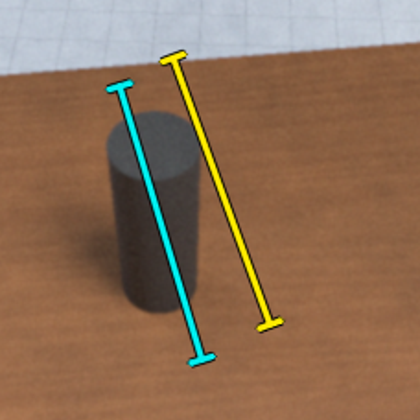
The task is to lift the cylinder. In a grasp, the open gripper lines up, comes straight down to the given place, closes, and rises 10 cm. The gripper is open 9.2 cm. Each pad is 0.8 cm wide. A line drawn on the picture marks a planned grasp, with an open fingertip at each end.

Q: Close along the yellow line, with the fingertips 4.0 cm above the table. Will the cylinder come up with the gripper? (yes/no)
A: no
